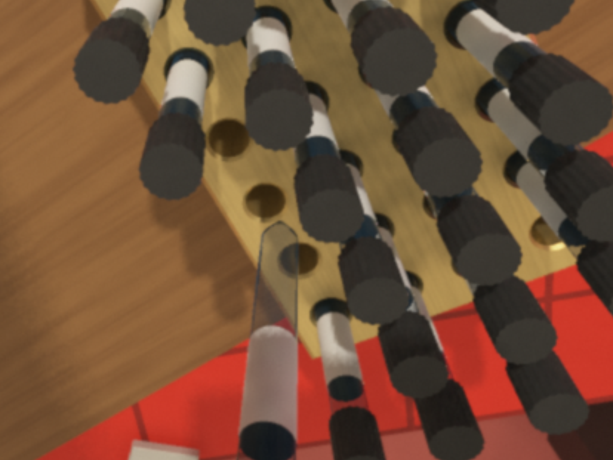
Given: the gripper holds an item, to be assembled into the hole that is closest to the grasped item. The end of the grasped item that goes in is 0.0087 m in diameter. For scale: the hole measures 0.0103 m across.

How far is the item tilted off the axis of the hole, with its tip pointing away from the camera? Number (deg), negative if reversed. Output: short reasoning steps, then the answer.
Tip at (280, 224)
50 mm back along its center line: (272, 360)
If it were straight, that would be at (297, 372)
The difference has a component of 12.6 px towards the camera
At about 4.29 px/mm, that's 12.6 / 4.29 = 2.9 mm
Its rear end leans asin(2.9 / 50) = 3° that way, so its tip points away from the camera
Final answer: 3
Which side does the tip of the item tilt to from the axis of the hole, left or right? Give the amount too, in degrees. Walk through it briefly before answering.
Tip at (280, 224)
50 mm back along its center line: (272, 360)
If it were straight, that would be at (297, 372)
The difference has a component of 23.9 px left
At about 5.69 px/mm, that's 23.9 / 5.69 = 4.2 mm
Its rear end leans asin(4.2 / 50) = 5° that way, so its tip points right
Final answer: Right, 5 degrees
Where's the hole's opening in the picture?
(265, 203)
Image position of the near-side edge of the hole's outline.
(264, 185)
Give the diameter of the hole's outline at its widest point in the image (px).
40 px
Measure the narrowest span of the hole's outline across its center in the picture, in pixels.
34 px
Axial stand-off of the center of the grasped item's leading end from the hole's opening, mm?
9.9 mm
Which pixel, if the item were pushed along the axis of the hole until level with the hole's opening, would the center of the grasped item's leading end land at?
(278, 203)
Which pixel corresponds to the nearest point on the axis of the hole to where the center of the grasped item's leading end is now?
(267, 223)
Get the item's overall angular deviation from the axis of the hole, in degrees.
6 degrees
